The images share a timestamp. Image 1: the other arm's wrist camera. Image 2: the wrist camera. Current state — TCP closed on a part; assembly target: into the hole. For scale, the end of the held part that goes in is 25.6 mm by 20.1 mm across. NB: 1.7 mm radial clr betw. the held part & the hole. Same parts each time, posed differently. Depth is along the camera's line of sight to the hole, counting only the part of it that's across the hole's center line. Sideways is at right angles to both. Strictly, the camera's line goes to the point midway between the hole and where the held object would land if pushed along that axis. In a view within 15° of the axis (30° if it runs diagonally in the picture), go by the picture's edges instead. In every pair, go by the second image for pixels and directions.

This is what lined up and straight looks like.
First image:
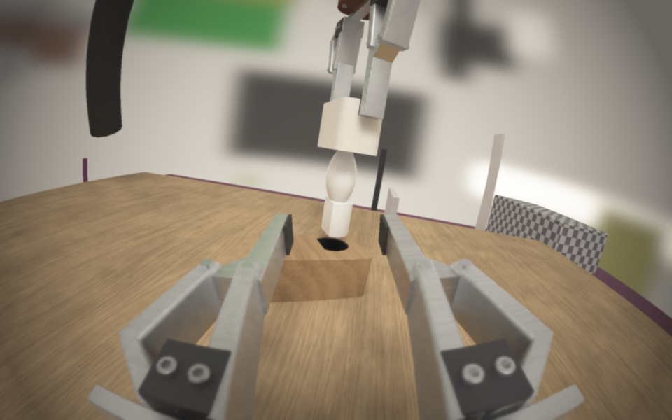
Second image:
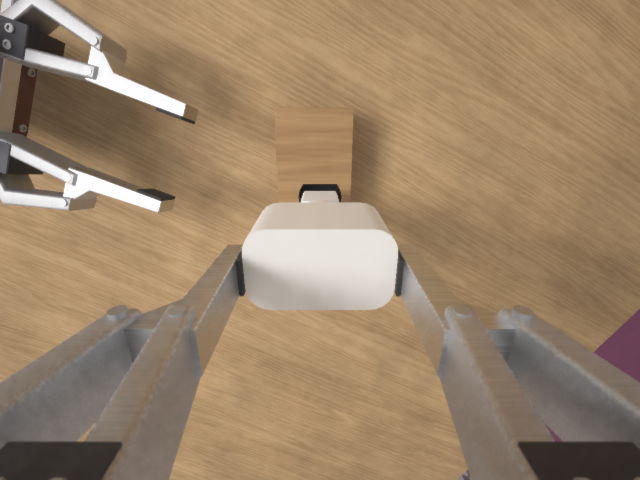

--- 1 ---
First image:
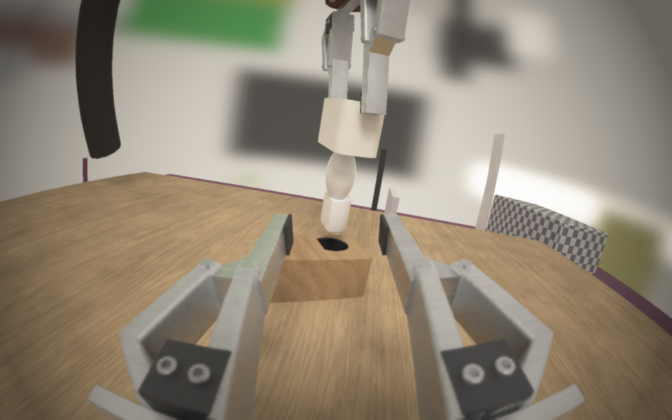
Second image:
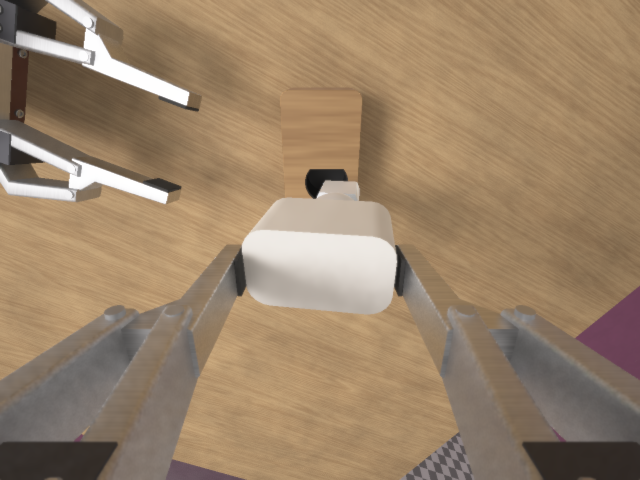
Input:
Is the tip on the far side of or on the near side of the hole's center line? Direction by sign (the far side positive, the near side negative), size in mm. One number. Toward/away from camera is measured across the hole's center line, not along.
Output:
+2.9
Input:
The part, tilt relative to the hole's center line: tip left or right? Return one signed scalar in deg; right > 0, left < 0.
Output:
+8

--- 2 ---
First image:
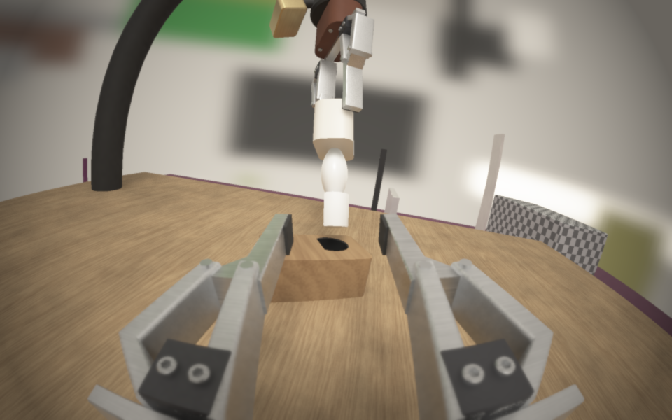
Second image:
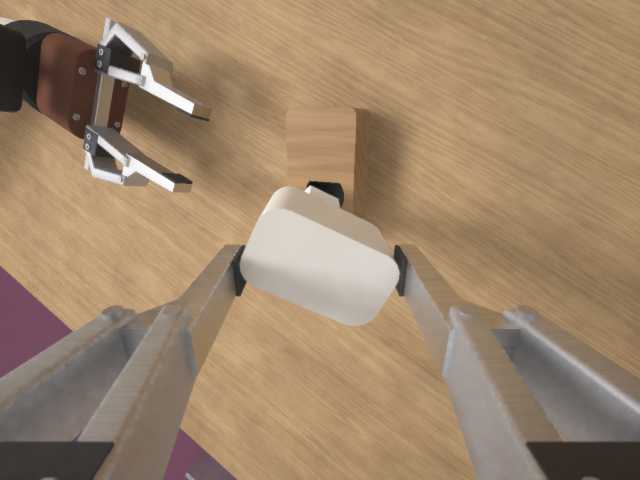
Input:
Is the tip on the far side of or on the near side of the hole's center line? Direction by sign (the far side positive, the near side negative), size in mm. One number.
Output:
-1.9
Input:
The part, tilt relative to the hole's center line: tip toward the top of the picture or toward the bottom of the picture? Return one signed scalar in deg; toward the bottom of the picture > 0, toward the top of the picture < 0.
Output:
-12
